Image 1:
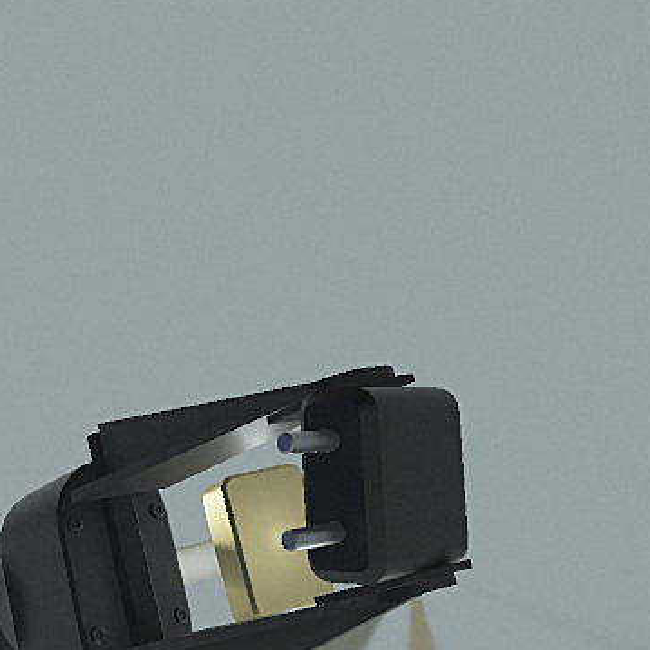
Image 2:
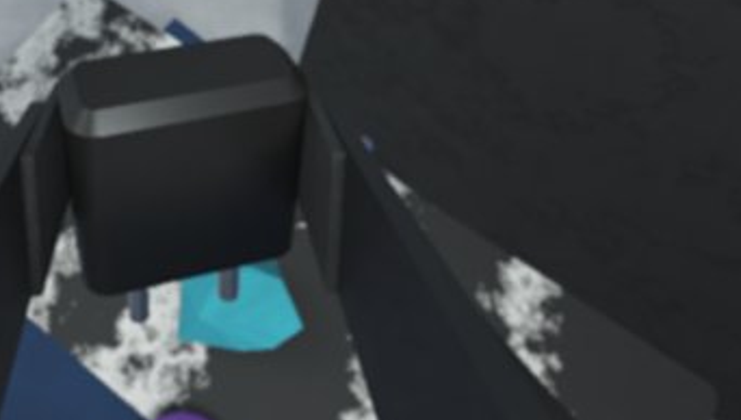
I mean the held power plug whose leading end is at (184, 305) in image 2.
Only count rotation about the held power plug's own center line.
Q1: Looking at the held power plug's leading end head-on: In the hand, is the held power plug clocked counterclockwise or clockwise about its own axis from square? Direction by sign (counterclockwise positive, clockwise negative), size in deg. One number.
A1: -15
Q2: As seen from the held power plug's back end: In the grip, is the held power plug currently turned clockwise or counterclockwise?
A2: counterclockwise
